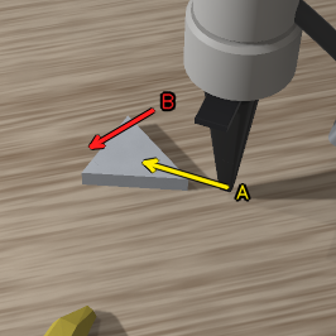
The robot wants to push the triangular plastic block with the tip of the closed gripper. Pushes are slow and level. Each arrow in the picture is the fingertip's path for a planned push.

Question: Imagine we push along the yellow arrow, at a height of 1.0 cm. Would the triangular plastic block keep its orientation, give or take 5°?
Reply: No.
